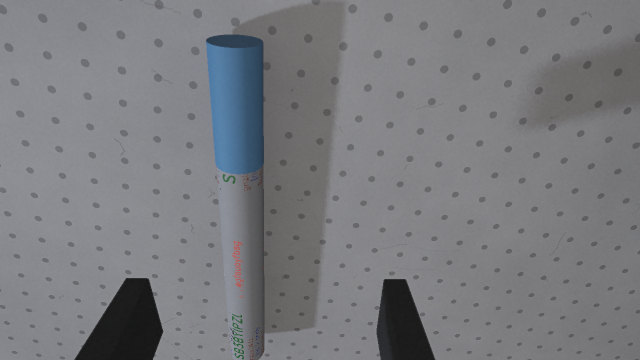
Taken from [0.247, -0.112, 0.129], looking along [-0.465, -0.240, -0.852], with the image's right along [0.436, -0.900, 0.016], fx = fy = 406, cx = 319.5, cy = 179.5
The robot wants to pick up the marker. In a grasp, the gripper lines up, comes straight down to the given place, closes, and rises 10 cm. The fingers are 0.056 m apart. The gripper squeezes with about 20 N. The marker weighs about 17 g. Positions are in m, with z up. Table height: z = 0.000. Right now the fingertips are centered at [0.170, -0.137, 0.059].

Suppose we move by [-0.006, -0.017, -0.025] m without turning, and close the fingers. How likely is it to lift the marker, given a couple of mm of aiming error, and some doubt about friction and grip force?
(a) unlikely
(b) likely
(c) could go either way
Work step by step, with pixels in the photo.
Open fingertips: [231, 272] and [406, 273]
Their height above the table: 0.034 m
Way in: clear.
Between the pads: nothing. They close 0.018 m short of it.
Answer: a

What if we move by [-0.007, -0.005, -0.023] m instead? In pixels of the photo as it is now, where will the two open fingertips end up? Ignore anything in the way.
[191, 265] and [371, 266]

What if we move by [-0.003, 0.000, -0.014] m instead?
[169, 275] and [367, 276]

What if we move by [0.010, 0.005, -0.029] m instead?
[179, 203] and [368, 205]
